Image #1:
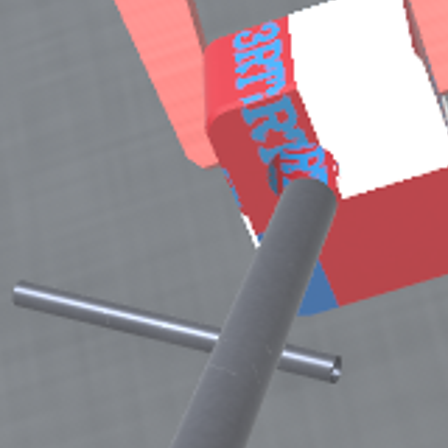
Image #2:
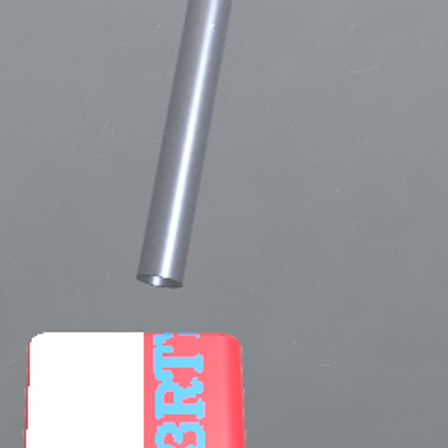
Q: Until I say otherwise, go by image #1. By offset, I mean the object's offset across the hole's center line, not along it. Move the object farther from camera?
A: Yes
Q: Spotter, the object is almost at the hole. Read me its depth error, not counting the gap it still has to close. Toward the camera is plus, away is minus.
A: +3.5 mm
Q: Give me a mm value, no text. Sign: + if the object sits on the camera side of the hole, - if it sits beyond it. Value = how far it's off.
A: 3.5
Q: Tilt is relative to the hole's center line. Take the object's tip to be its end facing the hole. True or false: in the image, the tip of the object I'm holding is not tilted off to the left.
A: True
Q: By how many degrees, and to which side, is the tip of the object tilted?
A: 13° to the right
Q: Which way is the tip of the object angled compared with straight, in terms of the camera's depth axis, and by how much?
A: Away from the camera, 10°
